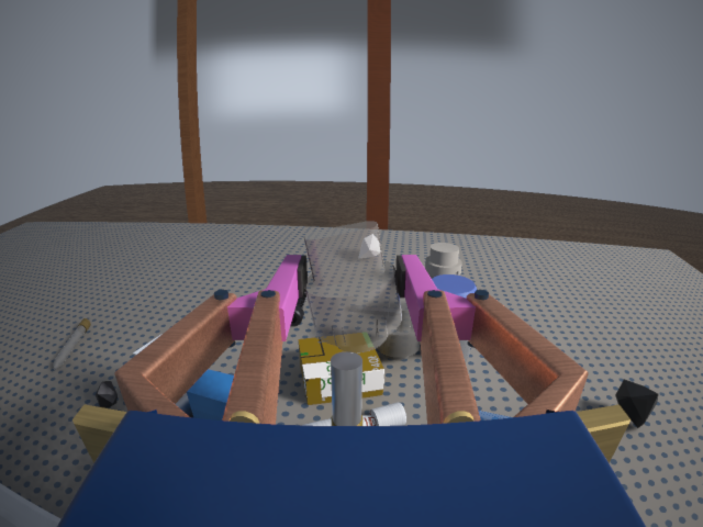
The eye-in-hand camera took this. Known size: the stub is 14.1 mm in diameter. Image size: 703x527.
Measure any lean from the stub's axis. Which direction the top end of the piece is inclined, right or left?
It is inclined to the left.

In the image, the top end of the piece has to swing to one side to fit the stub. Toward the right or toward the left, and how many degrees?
Toward the right, 10°

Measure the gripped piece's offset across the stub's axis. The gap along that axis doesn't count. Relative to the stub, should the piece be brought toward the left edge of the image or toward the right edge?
It should be brought toward the left edge.
